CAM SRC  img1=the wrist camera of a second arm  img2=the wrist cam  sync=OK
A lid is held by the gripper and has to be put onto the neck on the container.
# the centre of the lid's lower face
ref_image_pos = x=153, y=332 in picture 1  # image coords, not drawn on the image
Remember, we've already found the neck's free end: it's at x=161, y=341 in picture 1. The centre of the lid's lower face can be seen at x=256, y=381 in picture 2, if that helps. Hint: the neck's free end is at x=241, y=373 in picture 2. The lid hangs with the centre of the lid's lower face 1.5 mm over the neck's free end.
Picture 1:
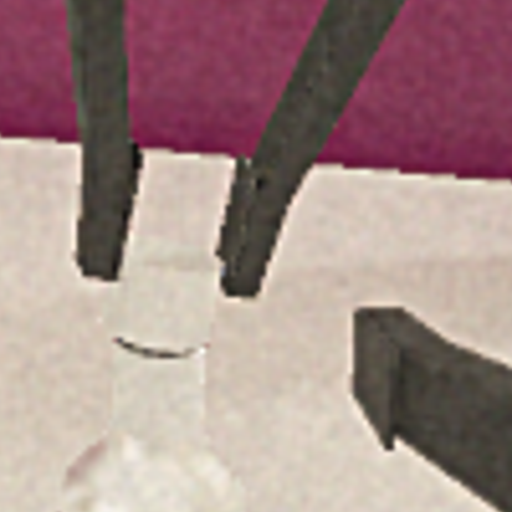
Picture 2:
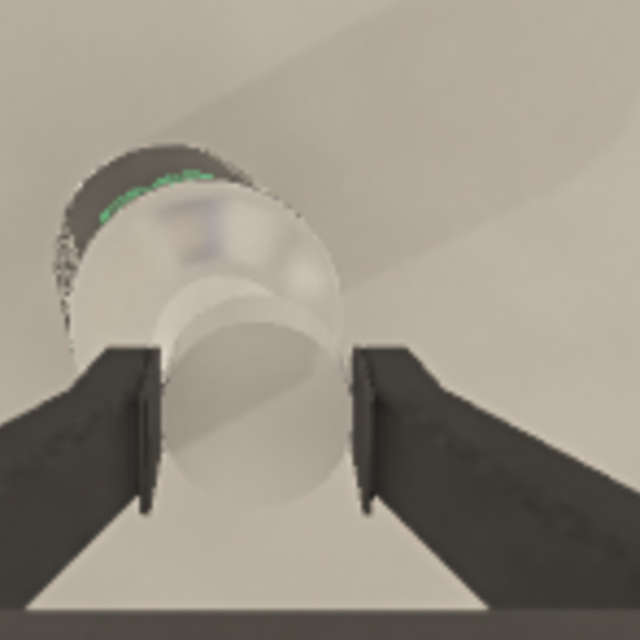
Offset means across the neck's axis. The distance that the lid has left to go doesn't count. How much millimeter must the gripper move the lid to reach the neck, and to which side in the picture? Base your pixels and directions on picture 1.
2 mm to the right
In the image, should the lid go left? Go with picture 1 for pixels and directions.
No
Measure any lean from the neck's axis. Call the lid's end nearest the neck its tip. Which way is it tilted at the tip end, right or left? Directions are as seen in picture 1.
left
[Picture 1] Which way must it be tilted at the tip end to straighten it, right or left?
right
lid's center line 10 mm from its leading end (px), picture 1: x=164, y=279
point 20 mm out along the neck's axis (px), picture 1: x=168, y=234
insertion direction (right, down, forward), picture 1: [-0.04, 0.93, 0.38]
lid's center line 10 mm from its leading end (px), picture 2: x=256, y=404
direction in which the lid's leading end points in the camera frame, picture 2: [0.00, -0.25, 0.97]
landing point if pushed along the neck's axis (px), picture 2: x=254, y=378
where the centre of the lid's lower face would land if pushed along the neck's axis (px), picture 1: x=152, y=340
